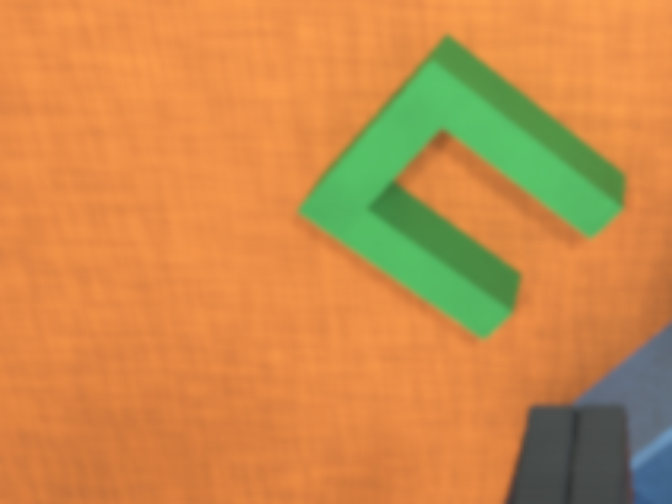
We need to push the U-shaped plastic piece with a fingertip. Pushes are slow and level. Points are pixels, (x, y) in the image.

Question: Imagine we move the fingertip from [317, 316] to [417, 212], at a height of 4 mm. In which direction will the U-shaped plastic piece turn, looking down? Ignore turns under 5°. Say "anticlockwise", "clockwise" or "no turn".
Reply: no turn
